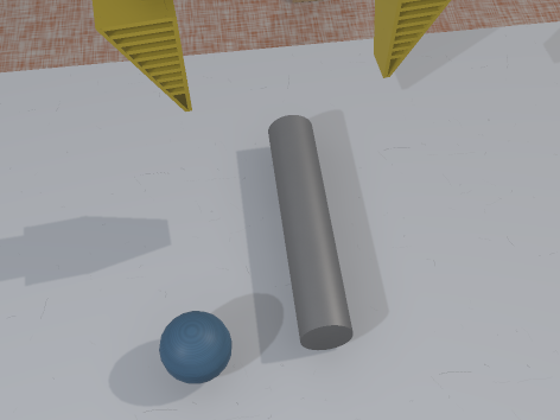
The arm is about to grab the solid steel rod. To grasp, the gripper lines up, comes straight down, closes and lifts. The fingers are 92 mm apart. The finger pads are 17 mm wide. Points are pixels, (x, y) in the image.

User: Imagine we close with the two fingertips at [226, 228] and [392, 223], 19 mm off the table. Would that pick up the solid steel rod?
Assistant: No.
